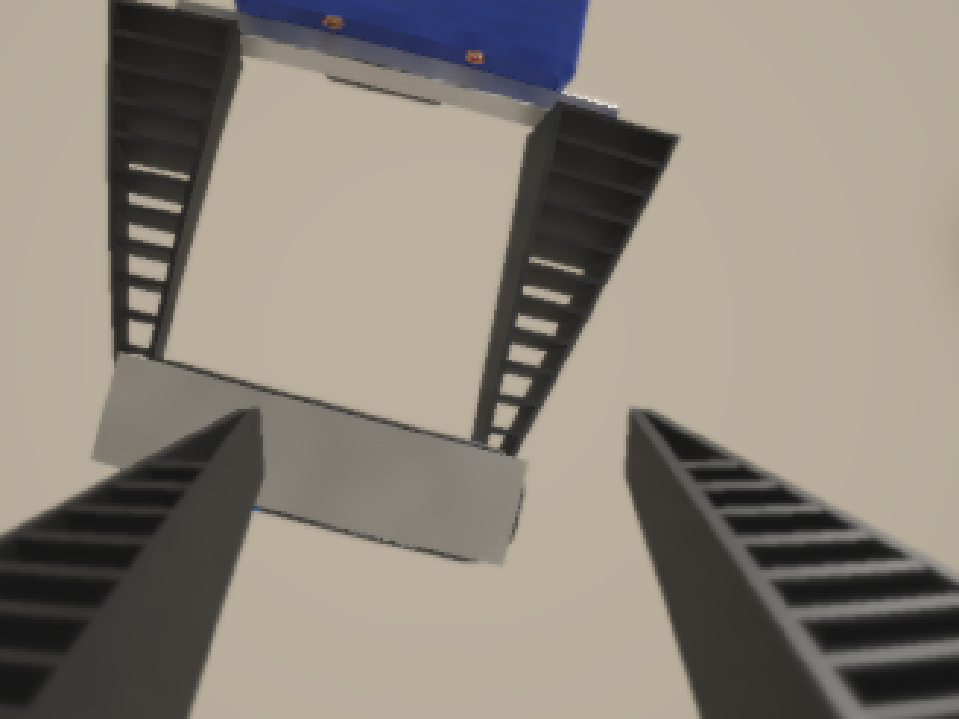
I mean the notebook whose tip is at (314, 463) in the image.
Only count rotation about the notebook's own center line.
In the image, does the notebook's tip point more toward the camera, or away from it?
toward

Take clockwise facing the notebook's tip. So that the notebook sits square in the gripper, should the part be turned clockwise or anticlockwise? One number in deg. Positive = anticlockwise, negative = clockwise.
+2

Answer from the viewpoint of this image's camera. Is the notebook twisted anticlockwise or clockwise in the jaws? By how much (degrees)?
2° clockwise

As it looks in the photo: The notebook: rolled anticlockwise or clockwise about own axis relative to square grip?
clockwise

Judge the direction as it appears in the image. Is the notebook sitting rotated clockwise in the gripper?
yes
